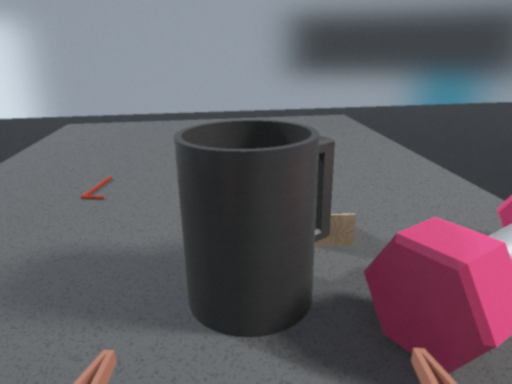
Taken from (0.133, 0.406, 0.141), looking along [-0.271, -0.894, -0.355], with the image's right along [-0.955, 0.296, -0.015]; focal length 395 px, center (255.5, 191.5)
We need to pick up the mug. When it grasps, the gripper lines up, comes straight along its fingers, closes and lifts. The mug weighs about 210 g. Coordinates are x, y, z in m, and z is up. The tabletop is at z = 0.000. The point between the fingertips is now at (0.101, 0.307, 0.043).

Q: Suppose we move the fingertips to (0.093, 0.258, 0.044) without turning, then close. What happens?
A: The fingers miss it, and close on air.

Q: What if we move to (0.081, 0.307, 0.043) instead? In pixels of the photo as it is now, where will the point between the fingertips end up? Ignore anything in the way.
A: (318, 342)

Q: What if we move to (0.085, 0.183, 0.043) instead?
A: (225, 209)

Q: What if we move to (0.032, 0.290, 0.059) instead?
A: (410, 254)

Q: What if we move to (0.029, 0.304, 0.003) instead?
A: (421, 383)

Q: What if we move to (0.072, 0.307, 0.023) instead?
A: (338, 378)
